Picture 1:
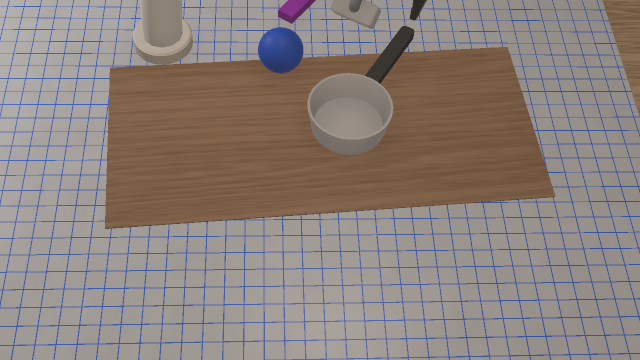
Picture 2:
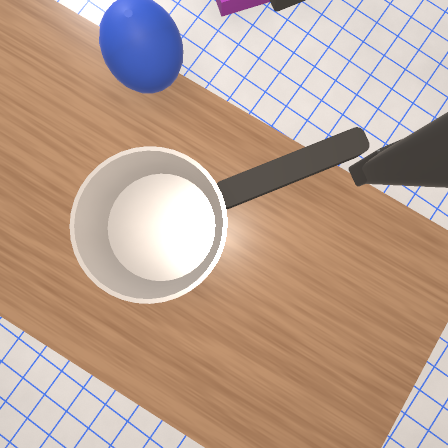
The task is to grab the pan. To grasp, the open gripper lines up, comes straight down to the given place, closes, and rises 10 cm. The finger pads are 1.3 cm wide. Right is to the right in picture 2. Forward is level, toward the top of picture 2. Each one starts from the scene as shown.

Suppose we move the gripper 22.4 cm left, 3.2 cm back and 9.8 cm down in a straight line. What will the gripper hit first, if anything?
Nothing

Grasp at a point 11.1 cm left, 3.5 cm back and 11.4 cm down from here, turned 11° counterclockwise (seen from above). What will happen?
A finger hits the pan on the way in.
